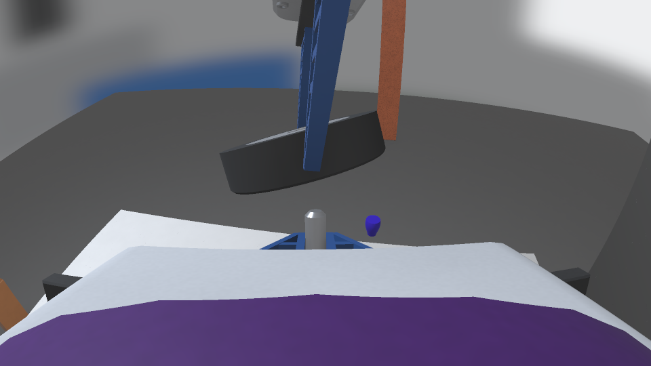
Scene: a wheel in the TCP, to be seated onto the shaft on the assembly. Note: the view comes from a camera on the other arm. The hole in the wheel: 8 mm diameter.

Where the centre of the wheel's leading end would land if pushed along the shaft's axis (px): (308, 204)
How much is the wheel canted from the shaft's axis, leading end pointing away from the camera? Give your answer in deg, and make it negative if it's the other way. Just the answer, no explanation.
+0.4
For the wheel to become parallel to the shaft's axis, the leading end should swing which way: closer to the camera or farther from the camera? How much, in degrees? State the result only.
Closer, 0.4°
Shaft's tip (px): (315, 210)
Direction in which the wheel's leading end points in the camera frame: [0.25, 0.95, 0.20]
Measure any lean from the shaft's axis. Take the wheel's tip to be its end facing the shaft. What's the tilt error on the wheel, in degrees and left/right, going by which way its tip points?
14.3° right
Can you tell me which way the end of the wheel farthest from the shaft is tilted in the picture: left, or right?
Left
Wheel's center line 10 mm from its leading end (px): (300, 140)
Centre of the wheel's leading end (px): (307, 168)
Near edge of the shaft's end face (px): (315, 212)
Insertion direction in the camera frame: [0.01, 0.98, 0.19]
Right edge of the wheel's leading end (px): (384, 148)
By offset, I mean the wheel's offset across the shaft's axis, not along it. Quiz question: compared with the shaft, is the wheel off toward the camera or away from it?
Away from it
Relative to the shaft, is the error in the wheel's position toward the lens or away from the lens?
Away from the lens
